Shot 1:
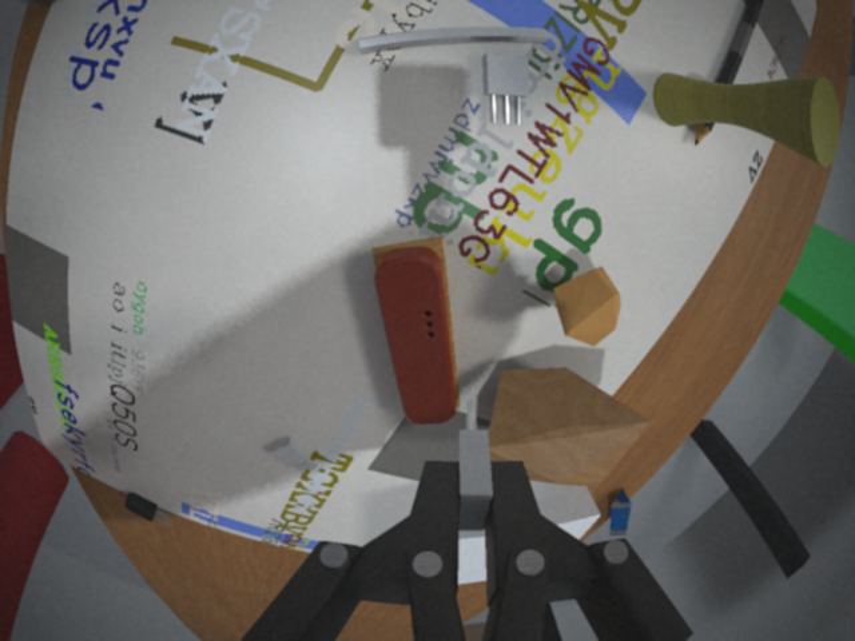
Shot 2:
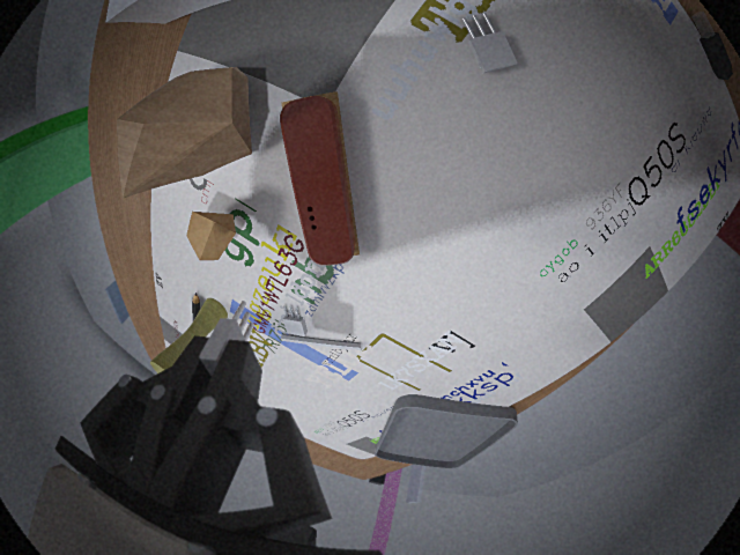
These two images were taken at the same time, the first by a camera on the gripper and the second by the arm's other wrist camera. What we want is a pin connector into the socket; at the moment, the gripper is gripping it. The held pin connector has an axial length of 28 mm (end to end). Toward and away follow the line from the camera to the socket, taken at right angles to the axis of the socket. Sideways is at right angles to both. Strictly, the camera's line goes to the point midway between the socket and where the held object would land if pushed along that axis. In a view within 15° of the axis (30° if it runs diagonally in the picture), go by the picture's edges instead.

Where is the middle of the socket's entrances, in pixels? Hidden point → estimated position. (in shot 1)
(429, 324)
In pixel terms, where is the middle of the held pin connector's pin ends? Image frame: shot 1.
(469, 417)
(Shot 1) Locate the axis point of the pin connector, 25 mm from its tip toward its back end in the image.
(472, 503)
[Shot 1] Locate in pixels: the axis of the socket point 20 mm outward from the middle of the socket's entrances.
(426, 354)
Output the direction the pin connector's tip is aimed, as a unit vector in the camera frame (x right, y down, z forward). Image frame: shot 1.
[0.07, -0.54, 0.84]
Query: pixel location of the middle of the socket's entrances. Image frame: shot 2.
(312, 218)
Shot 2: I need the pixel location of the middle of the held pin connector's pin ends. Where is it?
(247, 313)
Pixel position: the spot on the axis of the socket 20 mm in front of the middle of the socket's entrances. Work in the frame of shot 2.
(303, 235)
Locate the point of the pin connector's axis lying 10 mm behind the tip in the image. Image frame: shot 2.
(237, 333)
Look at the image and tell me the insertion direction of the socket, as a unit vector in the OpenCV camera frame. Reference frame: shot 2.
[0.01, -0.56, 0.83]
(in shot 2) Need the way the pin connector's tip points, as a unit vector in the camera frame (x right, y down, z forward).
[0.01, -0.56, 0.83]
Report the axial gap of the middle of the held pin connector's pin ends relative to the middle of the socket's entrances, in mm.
60.8 mm
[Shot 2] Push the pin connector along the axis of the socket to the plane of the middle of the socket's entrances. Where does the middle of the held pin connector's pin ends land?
(289, 237)
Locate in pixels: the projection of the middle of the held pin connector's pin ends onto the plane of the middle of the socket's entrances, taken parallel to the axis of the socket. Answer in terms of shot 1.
(463, 301)
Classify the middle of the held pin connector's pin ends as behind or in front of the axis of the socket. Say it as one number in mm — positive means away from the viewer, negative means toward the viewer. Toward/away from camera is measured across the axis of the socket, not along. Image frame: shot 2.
16.4
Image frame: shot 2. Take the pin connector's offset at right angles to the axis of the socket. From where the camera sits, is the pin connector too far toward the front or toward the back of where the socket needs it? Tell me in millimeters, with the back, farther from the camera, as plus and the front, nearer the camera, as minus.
+16.4 mm
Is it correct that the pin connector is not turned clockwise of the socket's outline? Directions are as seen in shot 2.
No
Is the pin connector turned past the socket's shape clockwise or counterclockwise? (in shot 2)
clockwise
